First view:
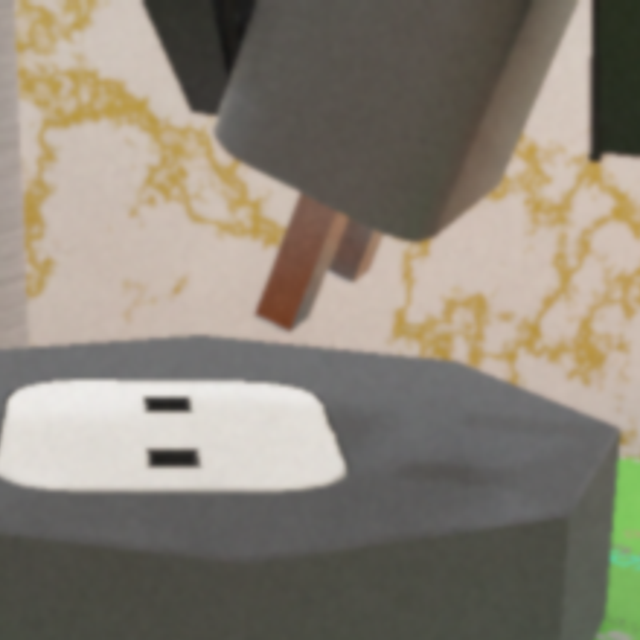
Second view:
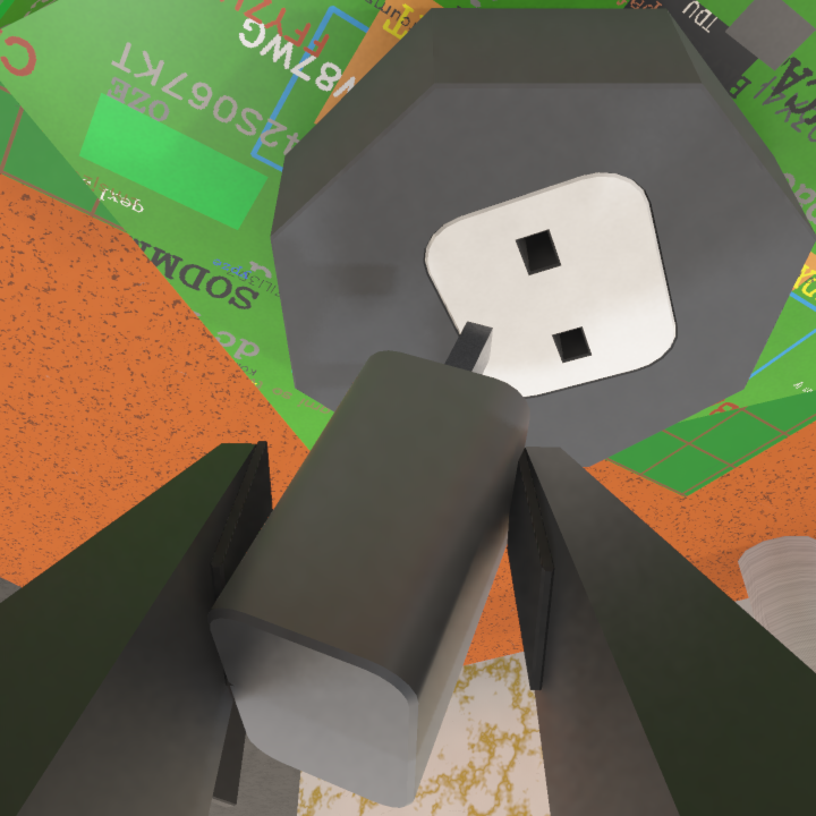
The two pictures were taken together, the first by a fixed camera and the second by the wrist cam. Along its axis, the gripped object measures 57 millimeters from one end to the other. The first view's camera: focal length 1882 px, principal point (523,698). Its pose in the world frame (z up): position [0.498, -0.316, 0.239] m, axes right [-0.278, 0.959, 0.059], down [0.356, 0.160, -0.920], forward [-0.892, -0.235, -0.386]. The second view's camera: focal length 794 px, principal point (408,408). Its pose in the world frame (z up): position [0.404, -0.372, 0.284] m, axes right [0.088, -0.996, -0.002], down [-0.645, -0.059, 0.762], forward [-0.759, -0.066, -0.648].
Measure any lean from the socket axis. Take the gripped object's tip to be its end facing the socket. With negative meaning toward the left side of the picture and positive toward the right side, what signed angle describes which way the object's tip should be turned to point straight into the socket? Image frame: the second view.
-20°
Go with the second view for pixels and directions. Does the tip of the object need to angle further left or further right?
Further left
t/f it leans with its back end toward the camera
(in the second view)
true
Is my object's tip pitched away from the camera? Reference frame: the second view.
Yes.
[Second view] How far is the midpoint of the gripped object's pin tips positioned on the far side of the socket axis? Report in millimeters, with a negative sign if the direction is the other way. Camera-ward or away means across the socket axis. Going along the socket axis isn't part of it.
2.8
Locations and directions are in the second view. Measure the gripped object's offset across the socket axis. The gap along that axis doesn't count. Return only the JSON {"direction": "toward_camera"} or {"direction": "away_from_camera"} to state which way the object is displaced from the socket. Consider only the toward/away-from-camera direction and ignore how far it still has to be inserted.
{"direction": "away_from_camera"}
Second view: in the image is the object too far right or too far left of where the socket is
too far left
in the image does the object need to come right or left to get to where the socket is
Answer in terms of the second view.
right
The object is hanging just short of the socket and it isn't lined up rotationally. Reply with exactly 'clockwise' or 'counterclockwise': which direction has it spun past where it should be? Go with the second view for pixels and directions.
clockwise
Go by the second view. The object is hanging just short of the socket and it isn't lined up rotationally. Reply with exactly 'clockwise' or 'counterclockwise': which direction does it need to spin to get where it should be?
counterclockwise
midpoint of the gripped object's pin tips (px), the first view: (313,295)
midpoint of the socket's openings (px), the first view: (170,430)
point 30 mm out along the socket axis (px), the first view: (166,141)
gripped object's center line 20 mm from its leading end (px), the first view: (382,119)
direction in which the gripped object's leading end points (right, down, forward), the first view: [-0.40, 0.79, 0.46]
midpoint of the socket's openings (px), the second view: (556,301)
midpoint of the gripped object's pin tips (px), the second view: (474,390)
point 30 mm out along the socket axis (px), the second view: (581,445)
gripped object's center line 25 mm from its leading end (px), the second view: (418,509)
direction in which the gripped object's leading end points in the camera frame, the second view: [0.36, -0.67, 0.64]
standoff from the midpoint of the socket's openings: 14.8 mm
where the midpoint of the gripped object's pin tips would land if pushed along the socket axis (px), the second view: (469,326)
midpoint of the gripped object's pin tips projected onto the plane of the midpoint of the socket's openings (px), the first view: (311,431)
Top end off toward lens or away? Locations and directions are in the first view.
toward
